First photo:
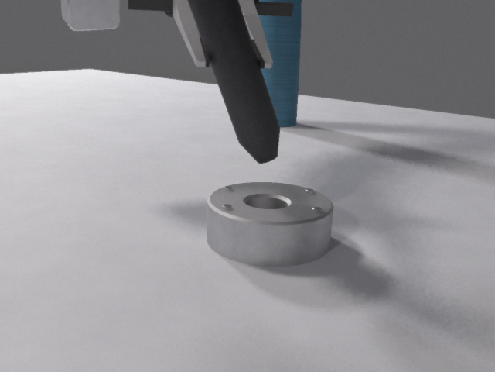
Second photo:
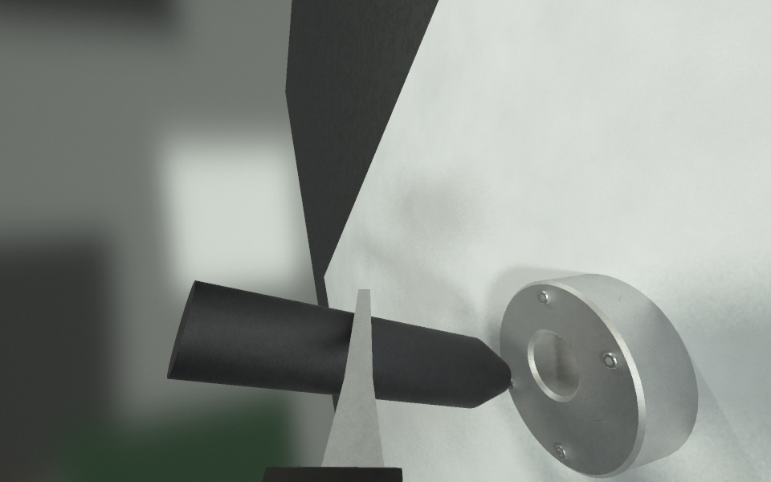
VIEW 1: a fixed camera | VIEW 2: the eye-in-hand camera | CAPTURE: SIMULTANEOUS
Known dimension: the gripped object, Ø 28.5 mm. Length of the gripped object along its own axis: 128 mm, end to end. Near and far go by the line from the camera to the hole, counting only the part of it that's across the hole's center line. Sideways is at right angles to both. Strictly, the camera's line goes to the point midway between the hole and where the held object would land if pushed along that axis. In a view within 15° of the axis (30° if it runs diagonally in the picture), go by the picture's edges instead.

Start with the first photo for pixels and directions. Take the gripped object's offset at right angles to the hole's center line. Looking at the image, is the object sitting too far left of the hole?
Yes

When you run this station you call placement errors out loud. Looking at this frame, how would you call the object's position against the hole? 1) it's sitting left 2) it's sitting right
1

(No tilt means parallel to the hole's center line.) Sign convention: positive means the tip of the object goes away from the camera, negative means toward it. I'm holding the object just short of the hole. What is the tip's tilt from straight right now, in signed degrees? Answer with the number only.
5

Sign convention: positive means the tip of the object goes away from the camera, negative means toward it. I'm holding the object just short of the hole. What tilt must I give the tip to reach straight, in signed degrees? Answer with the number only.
-5

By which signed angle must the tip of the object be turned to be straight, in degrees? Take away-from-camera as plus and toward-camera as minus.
-5°

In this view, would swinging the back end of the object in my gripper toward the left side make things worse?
Yes

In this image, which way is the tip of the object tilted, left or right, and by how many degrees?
Right, 21 degrees
